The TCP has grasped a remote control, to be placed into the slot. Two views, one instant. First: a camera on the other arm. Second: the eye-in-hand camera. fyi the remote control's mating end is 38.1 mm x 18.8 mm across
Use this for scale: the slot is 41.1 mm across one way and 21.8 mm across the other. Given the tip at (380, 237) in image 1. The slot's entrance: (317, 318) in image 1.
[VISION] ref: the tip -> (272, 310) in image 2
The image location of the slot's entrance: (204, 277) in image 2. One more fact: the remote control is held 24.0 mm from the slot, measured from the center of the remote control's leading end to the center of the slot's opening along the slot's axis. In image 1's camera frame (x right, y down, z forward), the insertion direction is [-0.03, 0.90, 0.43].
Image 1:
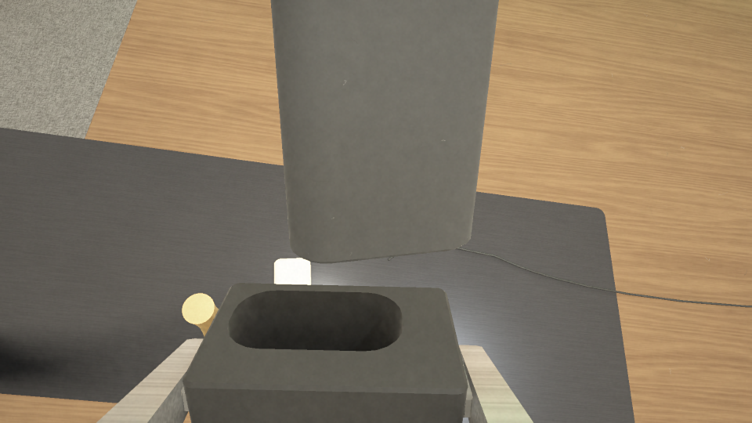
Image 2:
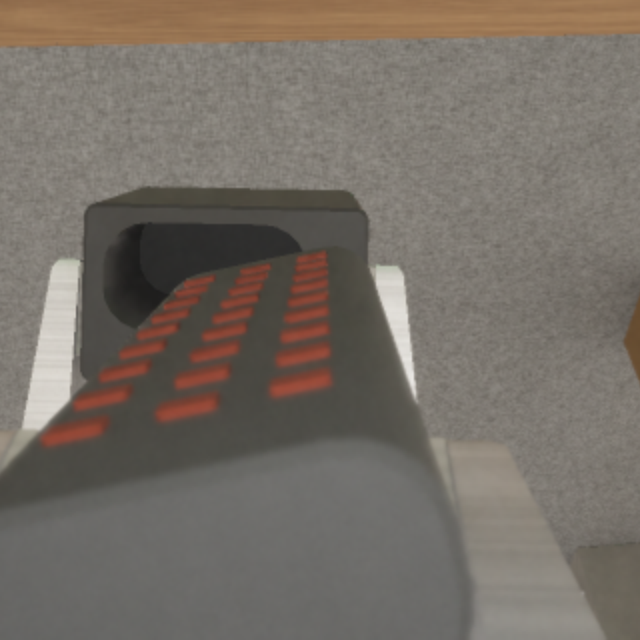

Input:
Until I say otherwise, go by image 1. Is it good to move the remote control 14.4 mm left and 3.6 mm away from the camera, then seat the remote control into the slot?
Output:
No. Roll the remote control 13° clockwise, as seen from its tail end. Then make that move, and push it straight in.
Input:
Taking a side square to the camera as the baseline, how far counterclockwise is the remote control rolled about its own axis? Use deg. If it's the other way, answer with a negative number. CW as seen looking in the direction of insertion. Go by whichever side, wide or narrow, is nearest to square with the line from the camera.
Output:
14
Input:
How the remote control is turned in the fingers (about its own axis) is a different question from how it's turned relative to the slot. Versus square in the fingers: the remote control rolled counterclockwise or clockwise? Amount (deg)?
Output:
13° counterclockwise
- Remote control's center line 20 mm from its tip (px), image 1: (382, 146)
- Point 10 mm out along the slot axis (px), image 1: (315, 283)
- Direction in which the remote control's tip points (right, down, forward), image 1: [-0.01, 0.90, 0.43]
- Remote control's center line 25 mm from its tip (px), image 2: (265, 334)
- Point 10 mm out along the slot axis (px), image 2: (200, 284)
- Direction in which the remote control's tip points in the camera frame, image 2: [0.00, 0.03, 1.00]
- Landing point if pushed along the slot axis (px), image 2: (276, 292)
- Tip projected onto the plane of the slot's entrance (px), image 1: (377, 326)
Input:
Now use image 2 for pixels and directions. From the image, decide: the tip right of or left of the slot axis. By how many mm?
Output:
14.5 mm right
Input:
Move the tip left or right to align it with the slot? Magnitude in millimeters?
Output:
14.5 mm left
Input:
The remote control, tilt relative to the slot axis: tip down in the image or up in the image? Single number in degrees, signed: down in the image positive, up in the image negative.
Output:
0
